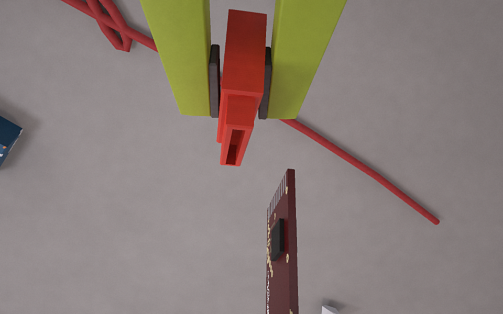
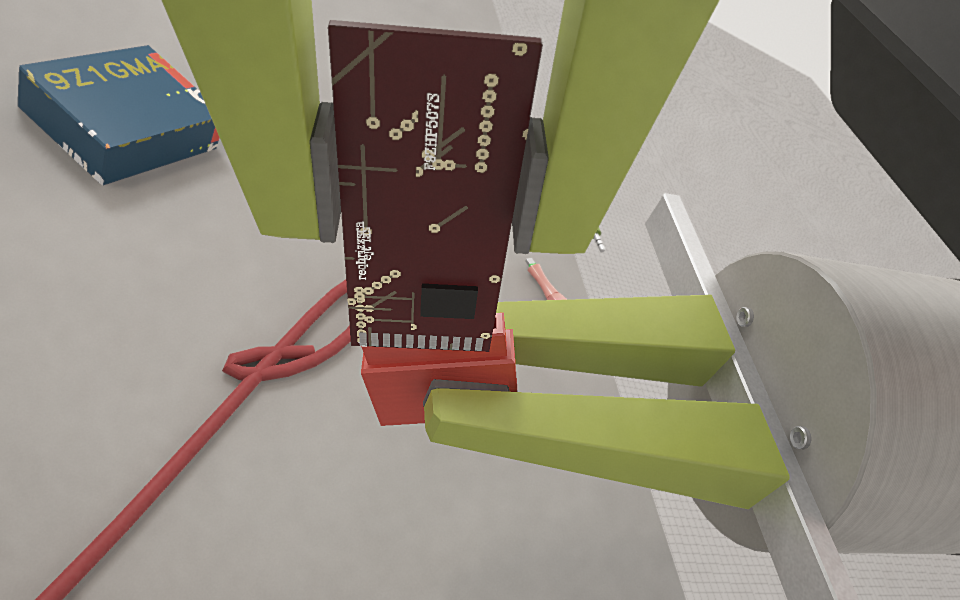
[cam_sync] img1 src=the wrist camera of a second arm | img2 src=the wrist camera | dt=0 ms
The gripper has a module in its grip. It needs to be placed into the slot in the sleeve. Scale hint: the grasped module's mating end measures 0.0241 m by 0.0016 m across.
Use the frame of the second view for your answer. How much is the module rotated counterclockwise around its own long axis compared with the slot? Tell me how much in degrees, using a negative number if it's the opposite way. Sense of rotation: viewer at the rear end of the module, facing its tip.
0
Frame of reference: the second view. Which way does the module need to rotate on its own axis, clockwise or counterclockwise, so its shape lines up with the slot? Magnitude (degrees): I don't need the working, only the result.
0°
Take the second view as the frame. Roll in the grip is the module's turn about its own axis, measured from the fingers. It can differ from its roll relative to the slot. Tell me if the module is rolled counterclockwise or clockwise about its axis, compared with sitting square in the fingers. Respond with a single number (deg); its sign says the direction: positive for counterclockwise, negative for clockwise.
0
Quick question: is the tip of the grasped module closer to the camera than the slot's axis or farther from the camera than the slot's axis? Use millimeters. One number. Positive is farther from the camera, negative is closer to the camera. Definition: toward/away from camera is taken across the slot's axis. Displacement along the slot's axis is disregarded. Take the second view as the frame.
-11.3
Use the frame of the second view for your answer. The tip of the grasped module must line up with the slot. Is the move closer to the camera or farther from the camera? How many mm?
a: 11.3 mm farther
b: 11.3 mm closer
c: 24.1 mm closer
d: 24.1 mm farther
a
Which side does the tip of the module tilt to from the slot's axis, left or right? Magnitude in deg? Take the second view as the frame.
Left, 10°
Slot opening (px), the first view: [234, 149]
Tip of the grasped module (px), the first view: [279, 190]
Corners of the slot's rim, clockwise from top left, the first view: [232, 129], [245, 130], [235, 164], [225, 164]
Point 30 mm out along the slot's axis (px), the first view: [225, 278]
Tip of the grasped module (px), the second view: [420, 345]
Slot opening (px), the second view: [432, 327]
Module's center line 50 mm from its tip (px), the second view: [434, 89]
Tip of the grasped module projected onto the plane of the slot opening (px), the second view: [428, 376]
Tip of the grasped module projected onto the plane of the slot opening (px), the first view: [280, 154]
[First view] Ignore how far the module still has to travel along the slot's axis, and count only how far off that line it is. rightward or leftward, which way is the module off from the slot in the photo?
rightward
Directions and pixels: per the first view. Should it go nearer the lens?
Yes
